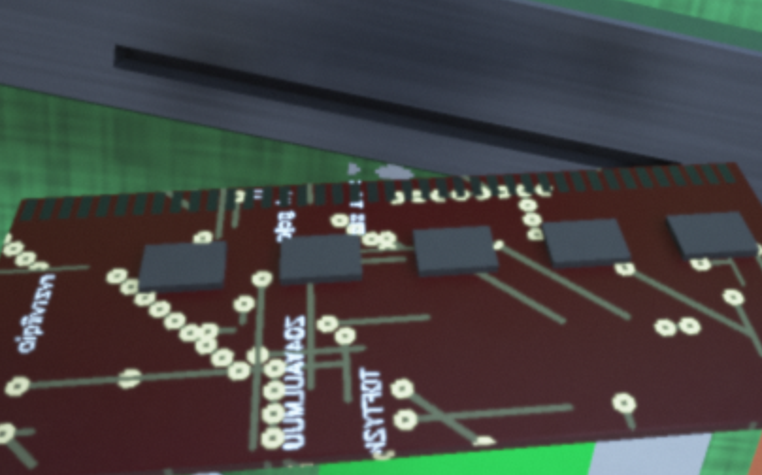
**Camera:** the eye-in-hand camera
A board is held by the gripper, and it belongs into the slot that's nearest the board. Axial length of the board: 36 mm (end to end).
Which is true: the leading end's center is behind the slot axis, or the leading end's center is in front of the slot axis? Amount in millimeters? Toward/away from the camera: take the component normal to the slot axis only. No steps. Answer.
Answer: 0.3 mm in front
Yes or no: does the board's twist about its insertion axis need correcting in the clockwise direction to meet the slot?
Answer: Yes
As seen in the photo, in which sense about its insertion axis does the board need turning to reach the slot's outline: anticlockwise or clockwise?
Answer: clockwise
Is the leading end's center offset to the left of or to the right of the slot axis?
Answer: Left
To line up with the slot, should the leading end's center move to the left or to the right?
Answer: Right
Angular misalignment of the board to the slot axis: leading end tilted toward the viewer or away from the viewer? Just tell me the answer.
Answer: Toward
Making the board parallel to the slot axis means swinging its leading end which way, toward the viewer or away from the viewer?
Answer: Away
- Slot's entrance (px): (405, 116)
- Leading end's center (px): (391, 183)
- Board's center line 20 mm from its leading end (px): (407, 313)
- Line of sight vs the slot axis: 17.4 deg
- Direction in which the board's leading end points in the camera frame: [-0.10, -0.65, 0.75]
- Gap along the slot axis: 27.4 mm
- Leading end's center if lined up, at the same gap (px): (404, 186)
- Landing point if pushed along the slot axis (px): (394, 114)
